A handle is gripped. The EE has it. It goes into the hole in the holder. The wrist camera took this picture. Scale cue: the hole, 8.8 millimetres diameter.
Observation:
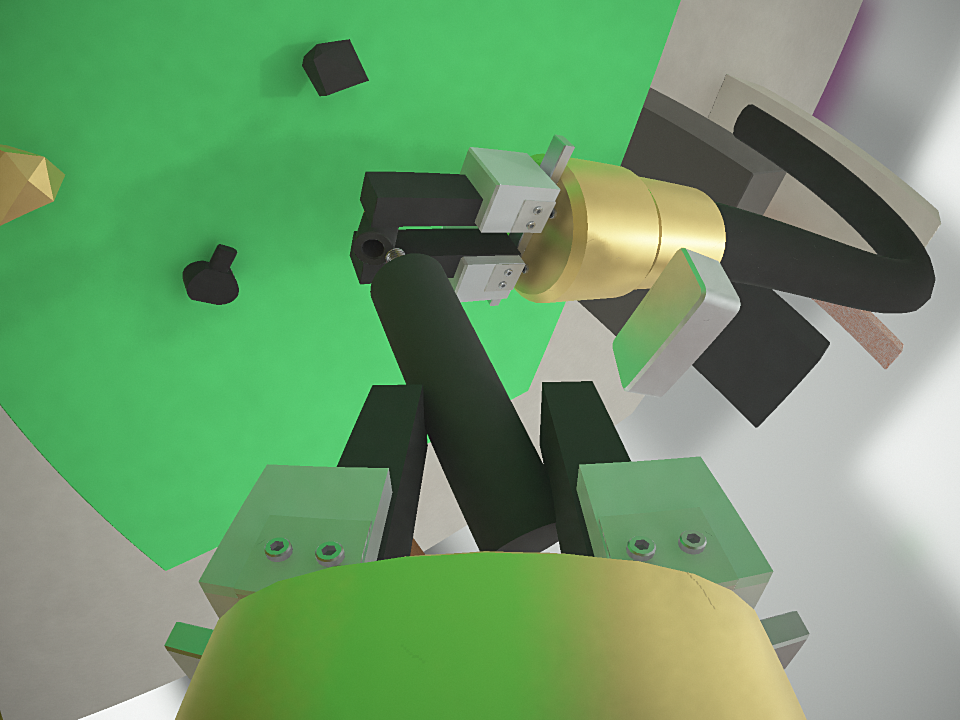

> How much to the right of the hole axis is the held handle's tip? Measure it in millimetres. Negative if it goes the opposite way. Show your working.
Tip at (394, 256), hole at (372, 249)
Gap along the axis ≈ 2.1 mm
Pushed straight in, it lands at (395, 252)
Its miss has a component of 22.7 px right
Scale that way ≈ 2.56 px/mm
Offset = 22.7 / 2.56 = 8.9 mm
So: 8.9
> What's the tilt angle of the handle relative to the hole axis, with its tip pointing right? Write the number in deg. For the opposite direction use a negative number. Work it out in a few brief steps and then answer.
Tip at (394, 256)
50 mm back along its center line: (435, 345)
If it were straight, that would be at (376, 354)
The difference has a component of 55.6 px right
At about 3.19 px/mm, that's 55.6 / 3.19 = 17.4 mm
Its rear end leans asin(17.4 / 50) = 20° that way, so its tip points left
So: -20
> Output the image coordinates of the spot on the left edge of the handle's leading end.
(385, 256)
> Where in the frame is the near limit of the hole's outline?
(374, 240)
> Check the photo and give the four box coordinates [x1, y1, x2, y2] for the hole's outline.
[361, 240, 384, 258]
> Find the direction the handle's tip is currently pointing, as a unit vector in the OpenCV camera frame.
[-0.38, -0.71, 0.60]
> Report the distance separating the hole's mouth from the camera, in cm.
18.7 cm
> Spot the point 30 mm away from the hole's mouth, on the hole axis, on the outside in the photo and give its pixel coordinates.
(359, 301)
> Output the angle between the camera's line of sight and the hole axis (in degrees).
38°
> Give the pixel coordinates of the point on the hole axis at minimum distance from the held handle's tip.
(372, 252)
